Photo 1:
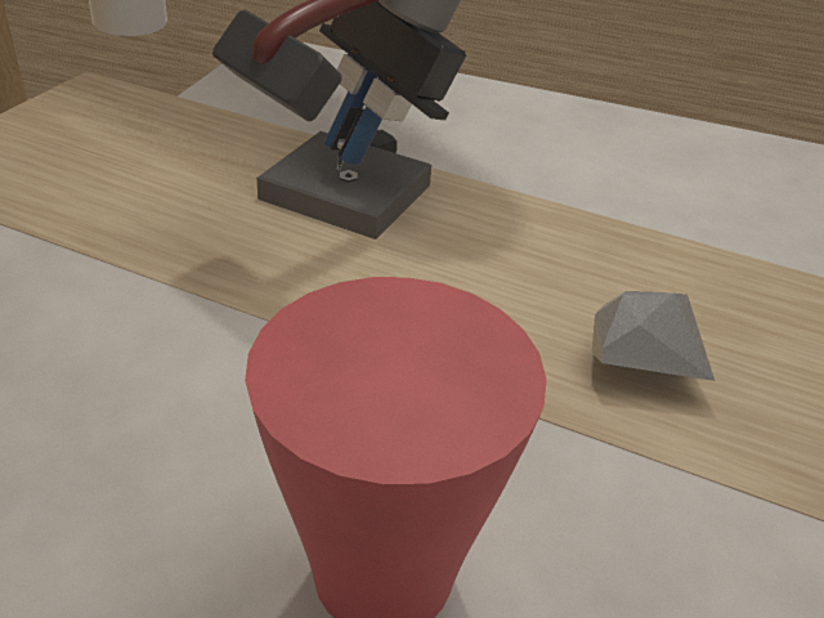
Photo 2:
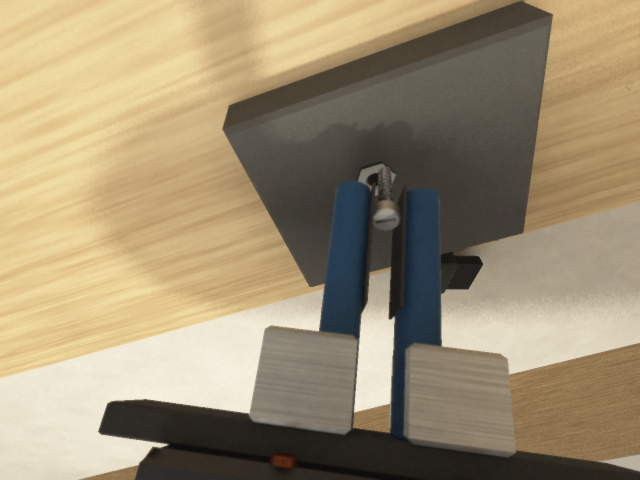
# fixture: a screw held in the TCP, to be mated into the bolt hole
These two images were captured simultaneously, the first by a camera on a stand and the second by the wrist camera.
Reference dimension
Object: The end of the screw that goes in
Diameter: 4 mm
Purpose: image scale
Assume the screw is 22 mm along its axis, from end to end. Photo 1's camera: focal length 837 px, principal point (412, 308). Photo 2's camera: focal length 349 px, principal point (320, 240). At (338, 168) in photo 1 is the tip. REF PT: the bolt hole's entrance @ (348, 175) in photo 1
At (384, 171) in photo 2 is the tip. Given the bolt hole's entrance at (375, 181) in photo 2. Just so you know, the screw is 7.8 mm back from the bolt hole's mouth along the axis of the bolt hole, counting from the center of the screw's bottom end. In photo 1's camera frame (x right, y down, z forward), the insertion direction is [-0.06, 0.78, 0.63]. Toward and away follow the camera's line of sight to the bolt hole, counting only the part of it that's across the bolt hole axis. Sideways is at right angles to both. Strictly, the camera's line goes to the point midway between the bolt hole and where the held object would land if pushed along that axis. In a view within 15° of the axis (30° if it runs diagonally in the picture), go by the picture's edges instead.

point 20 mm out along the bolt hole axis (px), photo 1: (348, 148)
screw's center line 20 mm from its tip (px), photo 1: (343, 143)
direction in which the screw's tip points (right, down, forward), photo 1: [-0.22, 0.69, 0.69]
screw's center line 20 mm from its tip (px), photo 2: (385, 216)
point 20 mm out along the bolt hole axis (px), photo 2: (388, 220)
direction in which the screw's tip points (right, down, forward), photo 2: [0.12, -0.71, 0.69]
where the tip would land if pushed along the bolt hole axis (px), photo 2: (379, 158)
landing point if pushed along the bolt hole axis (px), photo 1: (338, 179)

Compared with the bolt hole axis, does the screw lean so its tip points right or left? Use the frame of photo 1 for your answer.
left

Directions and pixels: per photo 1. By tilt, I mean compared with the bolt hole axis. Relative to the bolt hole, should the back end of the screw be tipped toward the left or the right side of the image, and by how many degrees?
Toward the left side, 8.7 degrees

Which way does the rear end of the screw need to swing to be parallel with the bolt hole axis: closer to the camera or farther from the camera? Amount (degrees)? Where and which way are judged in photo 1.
farther, 6.6 degrees

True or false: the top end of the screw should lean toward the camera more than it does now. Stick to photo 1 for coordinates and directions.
False

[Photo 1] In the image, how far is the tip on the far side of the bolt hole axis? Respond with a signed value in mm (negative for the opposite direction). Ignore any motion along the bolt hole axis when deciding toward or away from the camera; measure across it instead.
-6

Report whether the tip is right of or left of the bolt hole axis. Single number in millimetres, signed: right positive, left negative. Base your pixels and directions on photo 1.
-7

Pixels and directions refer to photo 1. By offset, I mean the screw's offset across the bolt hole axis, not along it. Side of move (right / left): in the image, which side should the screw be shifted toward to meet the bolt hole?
Right
